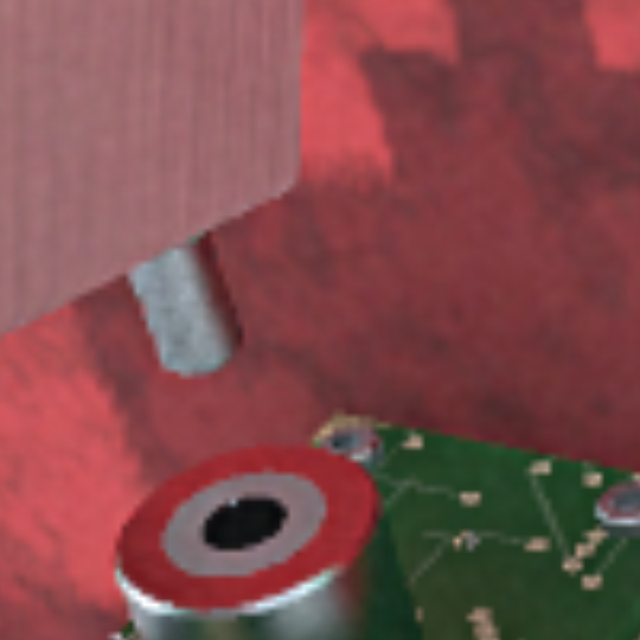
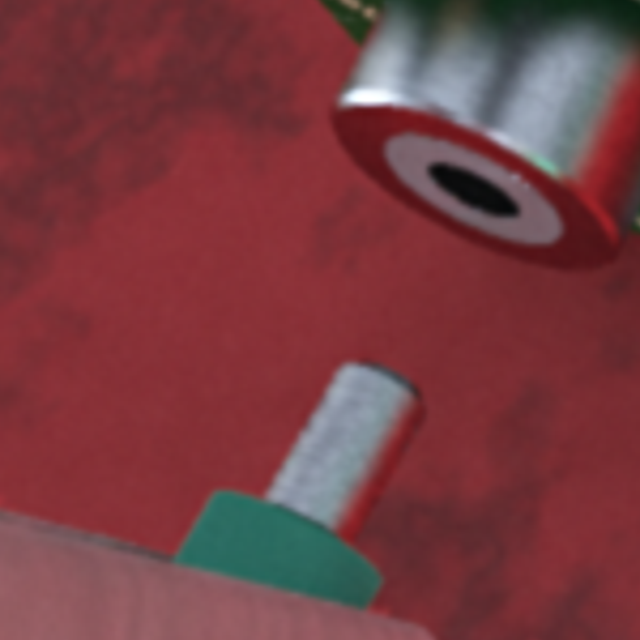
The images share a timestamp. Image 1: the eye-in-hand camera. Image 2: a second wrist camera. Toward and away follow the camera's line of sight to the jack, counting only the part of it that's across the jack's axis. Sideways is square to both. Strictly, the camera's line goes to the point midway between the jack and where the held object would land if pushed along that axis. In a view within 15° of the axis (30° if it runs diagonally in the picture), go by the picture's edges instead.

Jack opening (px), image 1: (244, 523)
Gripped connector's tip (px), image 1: (205, 355)
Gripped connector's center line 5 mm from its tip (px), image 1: (182, 290)
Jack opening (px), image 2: (474, 190)
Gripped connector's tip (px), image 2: (390, 380)
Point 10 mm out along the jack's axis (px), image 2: (403, 335)
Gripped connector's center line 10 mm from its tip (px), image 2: (306, 525)
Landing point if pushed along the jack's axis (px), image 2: (478, 199)
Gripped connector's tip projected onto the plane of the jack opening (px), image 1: (257, 515)
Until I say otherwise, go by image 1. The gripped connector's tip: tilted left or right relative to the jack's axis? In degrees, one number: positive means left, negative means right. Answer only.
-2
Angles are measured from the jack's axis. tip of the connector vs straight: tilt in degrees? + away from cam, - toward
+4°
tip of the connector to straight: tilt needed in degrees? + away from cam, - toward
-4°
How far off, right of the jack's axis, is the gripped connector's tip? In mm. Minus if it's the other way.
1.0
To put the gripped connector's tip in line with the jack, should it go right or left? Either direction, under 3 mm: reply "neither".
neither
